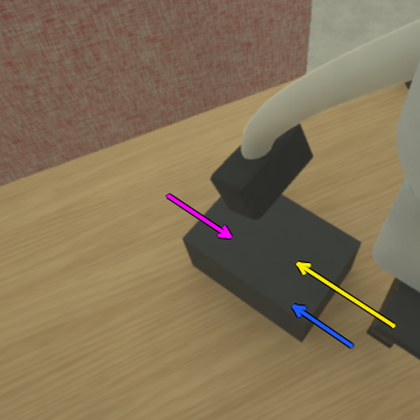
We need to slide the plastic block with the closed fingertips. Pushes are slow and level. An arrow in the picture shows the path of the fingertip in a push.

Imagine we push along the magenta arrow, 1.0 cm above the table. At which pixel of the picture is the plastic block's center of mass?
(271, 254)

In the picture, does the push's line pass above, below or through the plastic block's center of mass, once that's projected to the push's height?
Through it

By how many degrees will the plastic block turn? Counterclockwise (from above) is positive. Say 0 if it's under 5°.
0
